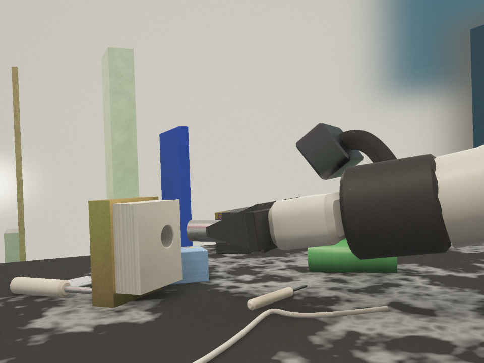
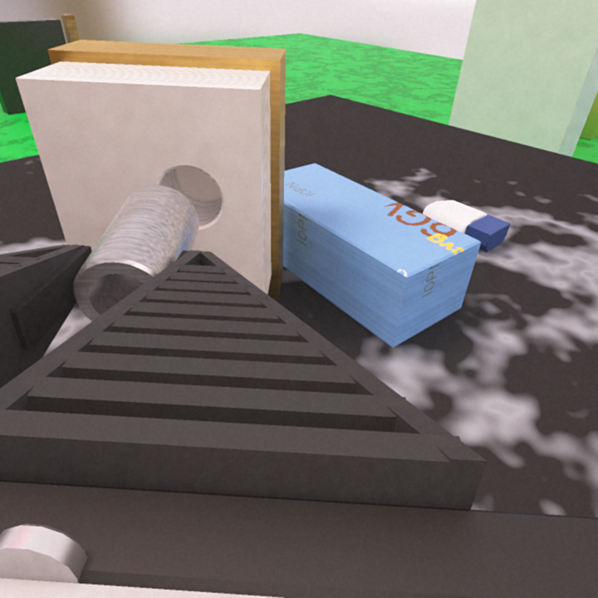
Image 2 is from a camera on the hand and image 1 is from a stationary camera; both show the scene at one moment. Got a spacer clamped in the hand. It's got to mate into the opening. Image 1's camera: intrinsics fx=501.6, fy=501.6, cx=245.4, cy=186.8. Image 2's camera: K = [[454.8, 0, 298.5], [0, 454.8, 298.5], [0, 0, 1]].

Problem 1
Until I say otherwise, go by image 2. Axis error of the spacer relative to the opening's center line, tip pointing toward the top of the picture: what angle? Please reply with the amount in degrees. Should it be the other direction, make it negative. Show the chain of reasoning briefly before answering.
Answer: Tip at (161, 220)
20 mm back along its center line: (136, 272)
If it were straight, that would be at (128, 271)
The difference has a component of 0.9 px toward the bottom of the picture
At about 4.92 px/mm, that's 0.9 / 4.92 = 0.2 mm
Its tail end leans asin(0.2 / 20) = 1° that way, so its tip points toward the top of the picture
Answer: +1

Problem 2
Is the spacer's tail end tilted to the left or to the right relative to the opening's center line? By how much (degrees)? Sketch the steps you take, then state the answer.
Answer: Tip at (161, 220)
20 mm back along its center line: (136, 272)
If it were straight, that would be at (128, 271)
The difference has a component of 8.1 px to the right
At about 5.57 px/mm, that's 8.1 / 5.57 = 1.5 mm
Its tail end leans asin(1.5 / 20) = 4° that way, so its tip points to the left
Answer: Right, 4 deg

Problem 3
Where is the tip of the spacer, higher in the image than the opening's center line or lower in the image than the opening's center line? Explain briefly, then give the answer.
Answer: Tip at (161, 220), opening at (189, 199)
Gap along the axis ≈ 20.7 mm
Pushed straight in, it lands at (186, 182)
Its miss has a component of 16.7 px toward the top of the picture
Scale that way ≈ 3.81 px/mm
Offset = 16.7 / 3.81 = 4.4 mm
Answer: Higher

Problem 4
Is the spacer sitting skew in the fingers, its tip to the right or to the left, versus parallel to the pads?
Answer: Left
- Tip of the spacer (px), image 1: (191, 230)
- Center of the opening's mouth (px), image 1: (167, 236)
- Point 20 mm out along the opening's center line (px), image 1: (191, 236)
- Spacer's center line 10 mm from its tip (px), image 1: (203, 230)
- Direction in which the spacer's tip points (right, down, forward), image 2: [-0.02, -0.60, 0.80]
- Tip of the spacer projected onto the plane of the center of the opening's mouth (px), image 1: (167, 230)
